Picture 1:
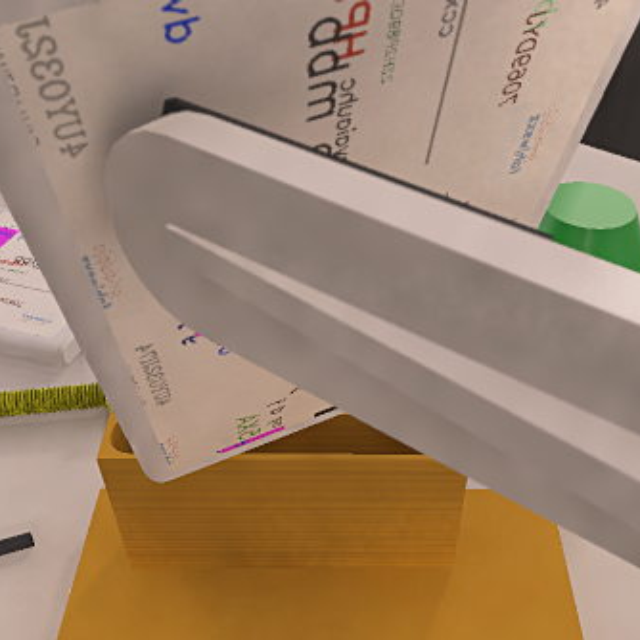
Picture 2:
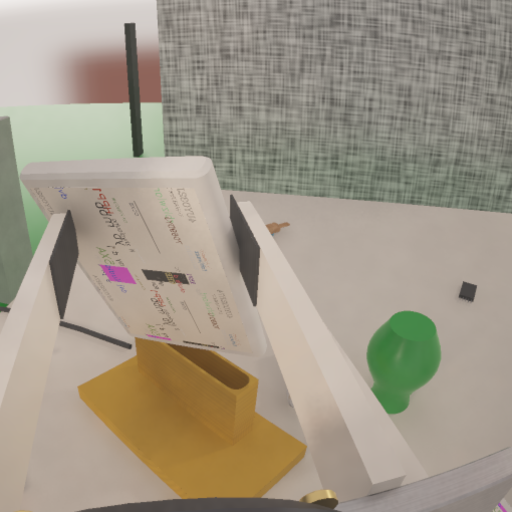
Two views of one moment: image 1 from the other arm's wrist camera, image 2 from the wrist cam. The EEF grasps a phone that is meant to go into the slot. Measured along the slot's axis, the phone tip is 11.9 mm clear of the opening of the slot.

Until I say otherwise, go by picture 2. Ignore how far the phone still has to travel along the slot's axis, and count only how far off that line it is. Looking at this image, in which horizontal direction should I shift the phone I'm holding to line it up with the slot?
To the left.

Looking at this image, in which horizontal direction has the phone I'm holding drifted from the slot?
To the right.

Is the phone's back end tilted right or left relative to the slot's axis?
left

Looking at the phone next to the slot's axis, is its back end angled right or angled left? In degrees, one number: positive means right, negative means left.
-15

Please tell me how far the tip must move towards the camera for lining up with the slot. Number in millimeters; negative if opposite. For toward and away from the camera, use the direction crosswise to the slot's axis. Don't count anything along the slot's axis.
-7

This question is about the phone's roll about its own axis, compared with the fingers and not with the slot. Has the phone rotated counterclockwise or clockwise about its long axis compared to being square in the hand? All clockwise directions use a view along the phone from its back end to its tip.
clockwise

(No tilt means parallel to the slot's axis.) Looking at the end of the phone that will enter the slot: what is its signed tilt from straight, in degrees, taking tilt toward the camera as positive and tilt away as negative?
-20°

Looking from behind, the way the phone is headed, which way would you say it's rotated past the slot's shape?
Counterclockwise.

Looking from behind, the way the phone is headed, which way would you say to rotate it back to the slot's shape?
Clockwise.
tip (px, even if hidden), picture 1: (315, 403)
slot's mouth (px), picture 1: (286, 433)
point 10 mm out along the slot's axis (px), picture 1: (284, 398)
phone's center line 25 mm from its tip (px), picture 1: (320, 345)
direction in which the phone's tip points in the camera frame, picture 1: [-0.11, 0.33, 0.94]
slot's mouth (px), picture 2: (190, 349)
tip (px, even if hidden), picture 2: (194, 340)
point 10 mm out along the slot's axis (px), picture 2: (190, 334)
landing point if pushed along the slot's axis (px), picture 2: (194, 358)
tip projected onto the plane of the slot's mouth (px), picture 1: (316, 445)

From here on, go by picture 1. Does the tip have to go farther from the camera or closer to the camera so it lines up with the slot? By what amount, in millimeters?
4 mm farther

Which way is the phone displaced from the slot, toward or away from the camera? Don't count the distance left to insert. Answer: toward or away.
toward
